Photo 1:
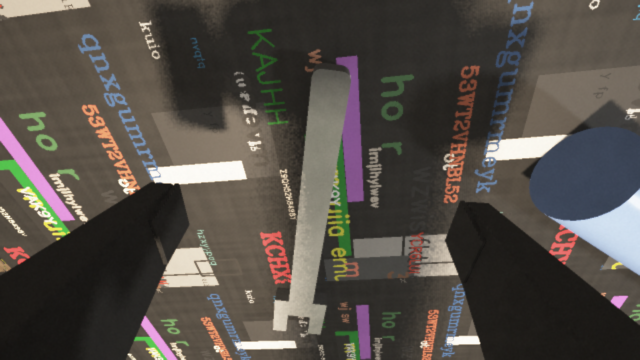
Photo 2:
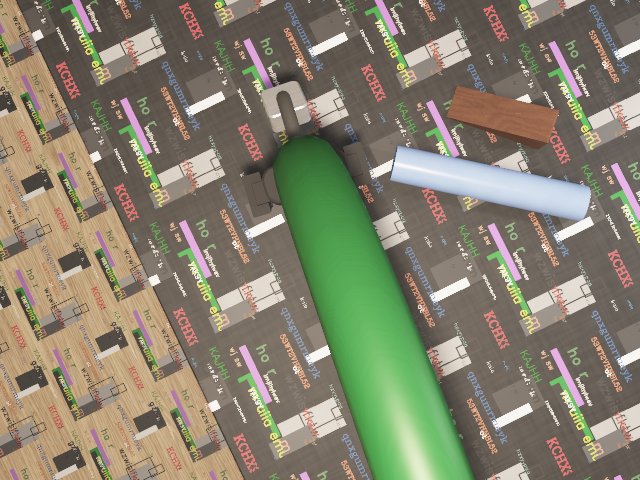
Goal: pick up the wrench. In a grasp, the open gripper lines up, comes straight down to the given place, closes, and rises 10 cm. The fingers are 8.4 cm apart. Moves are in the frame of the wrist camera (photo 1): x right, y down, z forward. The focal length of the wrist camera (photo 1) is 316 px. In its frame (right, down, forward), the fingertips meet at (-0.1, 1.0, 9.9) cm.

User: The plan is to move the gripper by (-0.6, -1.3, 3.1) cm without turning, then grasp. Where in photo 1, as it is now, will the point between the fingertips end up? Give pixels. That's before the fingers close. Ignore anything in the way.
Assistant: (305, 172)

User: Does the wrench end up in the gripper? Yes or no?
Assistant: No
